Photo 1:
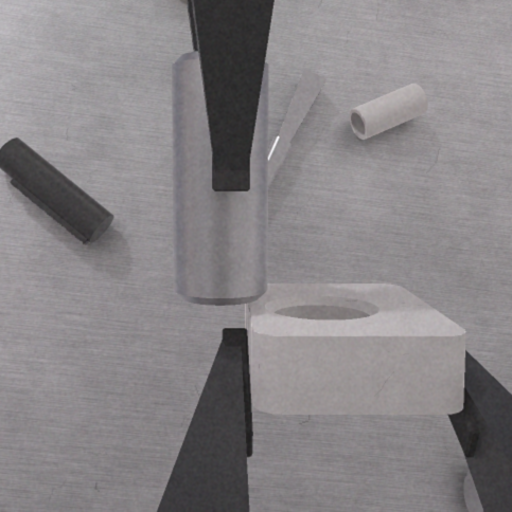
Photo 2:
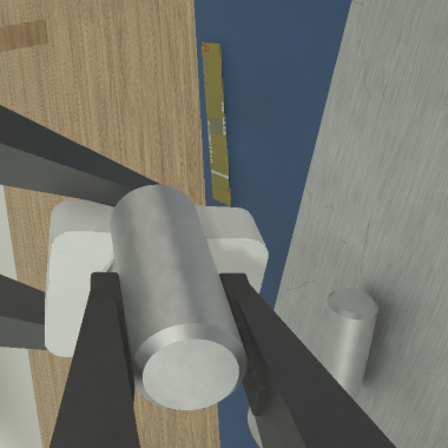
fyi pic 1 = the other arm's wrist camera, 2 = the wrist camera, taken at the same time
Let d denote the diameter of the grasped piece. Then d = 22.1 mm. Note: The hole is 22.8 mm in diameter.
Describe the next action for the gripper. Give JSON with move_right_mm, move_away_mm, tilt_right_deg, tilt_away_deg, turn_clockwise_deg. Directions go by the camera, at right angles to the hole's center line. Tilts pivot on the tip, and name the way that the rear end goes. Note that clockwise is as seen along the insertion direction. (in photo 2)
{"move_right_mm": -5.7, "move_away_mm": 23.3, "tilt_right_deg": 0, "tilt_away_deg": 0, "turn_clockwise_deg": 0}
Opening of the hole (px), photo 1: (321, 306)
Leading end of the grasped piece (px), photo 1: (220, 297)
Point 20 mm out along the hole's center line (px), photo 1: (322, 222)
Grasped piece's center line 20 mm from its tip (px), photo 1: (220, 212)
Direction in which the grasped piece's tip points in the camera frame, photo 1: [0.00, 1.00, 0.09]
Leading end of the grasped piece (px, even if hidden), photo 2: (152, 218)
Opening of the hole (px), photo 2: (145, 287)
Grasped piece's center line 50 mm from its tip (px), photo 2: (185, 355)
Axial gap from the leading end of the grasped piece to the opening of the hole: 2.6 mm
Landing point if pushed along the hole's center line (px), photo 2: (151, 213)
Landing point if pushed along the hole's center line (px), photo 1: (220, 308)

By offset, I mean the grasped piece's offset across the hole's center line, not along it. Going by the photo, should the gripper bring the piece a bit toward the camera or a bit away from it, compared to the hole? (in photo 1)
A bit away from the camera, 3.1 mm.
